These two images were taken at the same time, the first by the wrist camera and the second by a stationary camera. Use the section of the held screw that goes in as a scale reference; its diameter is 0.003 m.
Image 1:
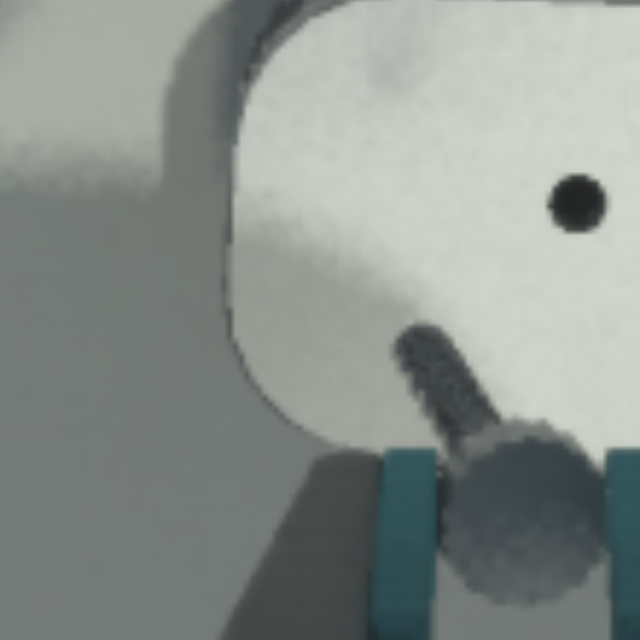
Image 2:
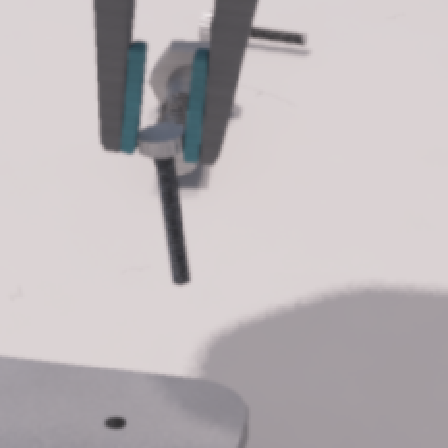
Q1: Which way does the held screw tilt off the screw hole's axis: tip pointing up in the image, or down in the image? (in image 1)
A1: Up
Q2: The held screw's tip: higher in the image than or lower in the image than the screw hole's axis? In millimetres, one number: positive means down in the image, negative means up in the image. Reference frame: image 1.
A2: 2.2
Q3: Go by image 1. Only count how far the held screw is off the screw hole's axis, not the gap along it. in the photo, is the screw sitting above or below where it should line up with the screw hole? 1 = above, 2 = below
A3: 2
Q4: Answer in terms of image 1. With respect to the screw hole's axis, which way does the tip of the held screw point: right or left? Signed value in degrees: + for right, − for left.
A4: -8.8
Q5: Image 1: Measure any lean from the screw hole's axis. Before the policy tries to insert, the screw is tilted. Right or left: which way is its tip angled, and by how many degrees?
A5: Left, 8.8 degrees
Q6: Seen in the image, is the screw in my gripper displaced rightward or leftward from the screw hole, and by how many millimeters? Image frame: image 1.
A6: Leftward, 9.5 mm
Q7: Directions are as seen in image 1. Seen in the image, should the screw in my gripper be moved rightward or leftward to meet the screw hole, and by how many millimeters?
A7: Rightward, 9.5 mm
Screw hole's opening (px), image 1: [577, 204]
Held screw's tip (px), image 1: [421, 350]
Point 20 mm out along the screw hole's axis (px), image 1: [608, 281]
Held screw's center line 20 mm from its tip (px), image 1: [506, 487]
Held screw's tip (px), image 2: [181, 281]
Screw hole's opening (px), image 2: [115, 422]
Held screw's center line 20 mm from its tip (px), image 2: [164, 159]
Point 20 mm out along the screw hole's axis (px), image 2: [116, 311]
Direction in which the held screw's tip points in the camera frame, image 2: [0.10, 0.90, 0.42]
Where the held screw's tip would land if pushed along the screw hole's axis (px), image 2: [178, 419]
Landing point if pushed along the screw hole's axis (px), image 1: [410, 244]
